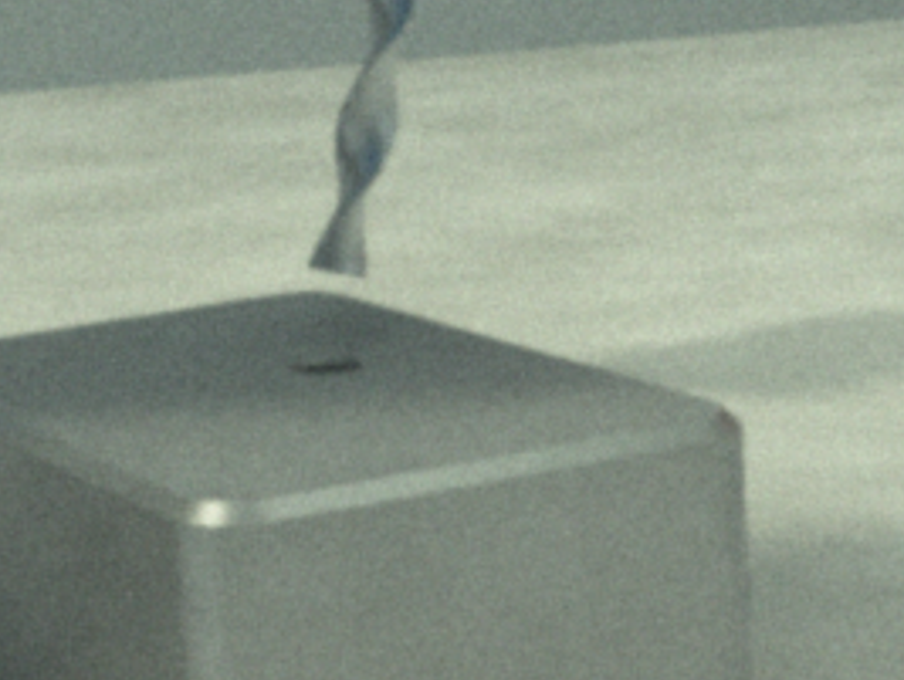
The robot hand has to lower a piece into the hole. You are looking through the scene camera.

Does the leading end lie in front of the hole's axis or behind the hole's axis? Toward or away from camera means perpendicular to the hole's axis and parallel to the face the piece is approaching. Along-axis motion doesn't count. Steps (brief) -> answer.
Leading end at (336, 273), hole at (328, 365)
Gap along the axis ≈ 4.8 mm
Pushed straight in, it lands at (339, 308)
Its miss has a component of 56.1 px away from the viewer
Scale that way ≈ 1.5 px/mm
Offset = 56.1 / 1.5 = 37.4 mm
Final answer: Behind
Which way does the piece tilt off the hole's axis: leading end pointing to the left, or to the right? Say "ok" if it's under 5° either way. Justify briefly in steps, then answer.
Leading end at (336, 273)
30 mm back along its center line: (382, 51)
If it were straight, that would be at (321, 48)
The difference has a component of 61.5 px to the right
At about 7.62 px/mm, that's 61.5 / 7.62 = 8.1 mm
Its tail end leans asin(8.1 / 30) = 16° that way, so its leading end points to the left
Final answer: Left
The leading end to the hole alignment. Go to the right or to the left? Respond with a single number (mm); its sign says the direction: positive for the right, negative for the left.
-1.8
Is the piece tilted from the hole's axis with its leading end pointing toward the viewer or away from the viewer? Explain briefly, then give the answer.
If it were straight, the piece would be seen about 80° from end-on
It's seen about 89° from end-on
Its tail end leans 89 - 80 = 9° away from the viewer, so its leading end points toward the viewer
Final answer: Toward
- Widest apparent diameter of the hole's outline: 69 px
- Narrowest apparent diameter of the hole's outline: 14 px
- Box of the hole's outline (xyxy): [294, 358, 363, 372]
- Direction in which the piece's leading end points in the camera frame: [-0.19, 0.98, 0.08]
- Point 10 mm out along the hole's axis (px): (323, 285)
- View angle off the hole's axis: 78°
